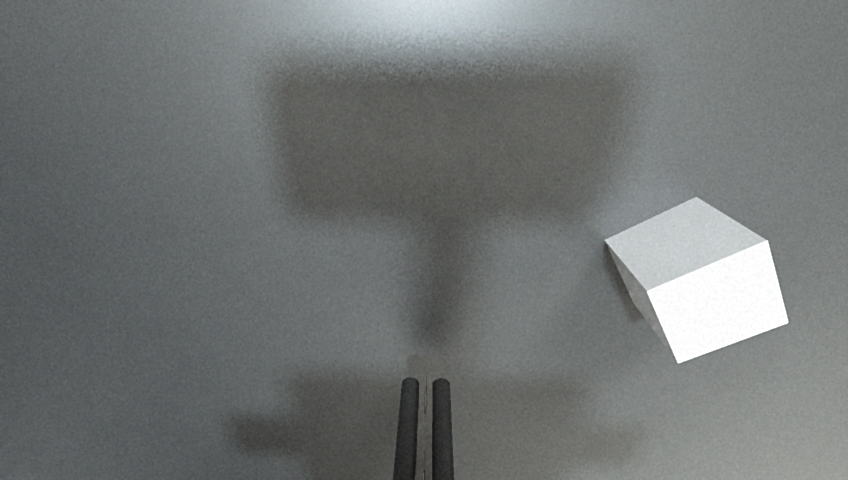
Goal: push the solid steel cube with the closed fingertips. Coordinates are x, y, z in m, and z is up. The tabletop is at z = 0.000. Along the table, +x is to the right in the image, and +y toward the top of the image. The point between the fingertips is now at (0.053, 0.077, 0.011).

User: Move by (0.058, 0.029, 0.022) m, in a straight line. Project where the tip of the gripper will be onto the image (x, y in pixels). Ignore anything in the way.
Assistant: (783, 376)

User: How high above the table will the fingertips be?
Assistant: 0.032 m

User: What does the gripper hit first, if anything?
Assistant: Nothing
